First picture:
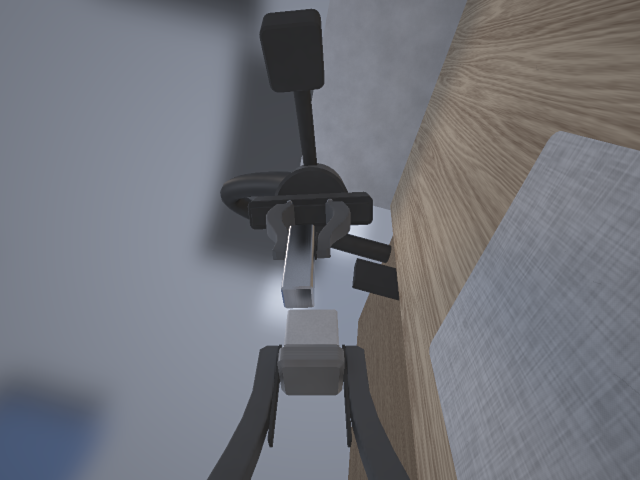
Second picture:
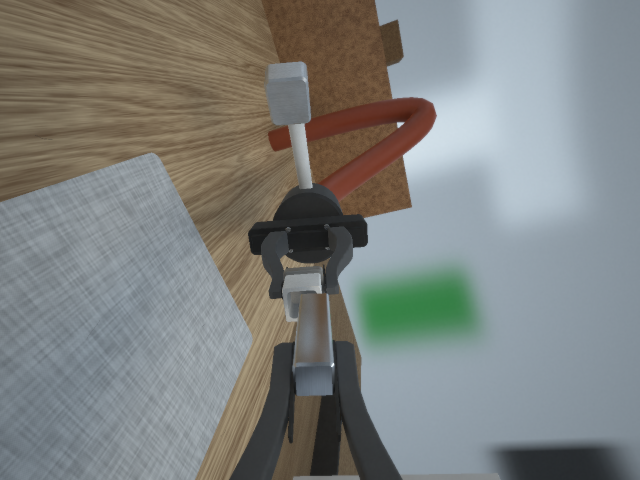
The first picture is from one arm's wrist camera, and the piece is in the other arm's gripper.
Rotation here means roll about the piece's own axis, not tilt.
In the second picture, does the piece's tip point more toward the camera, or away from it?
away
